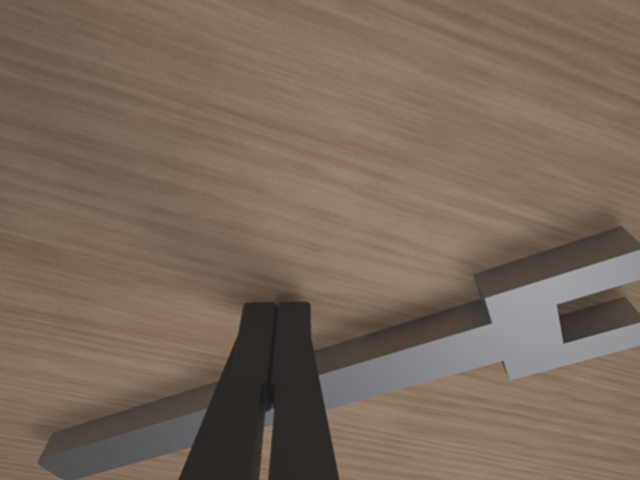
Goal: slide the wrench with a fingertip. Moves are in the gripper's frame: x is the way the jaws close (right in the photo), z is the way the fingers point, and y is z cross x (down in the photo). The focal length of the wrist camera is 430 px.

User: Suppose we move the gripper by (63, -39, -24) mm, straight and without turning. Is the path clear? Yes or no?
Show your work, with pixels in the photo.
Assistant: Path of the gripper's tip: (278, 316) to (627, 244)
Height above the table: 4 mm to 28 mm
Nothing is in the way.
Answer: Yes
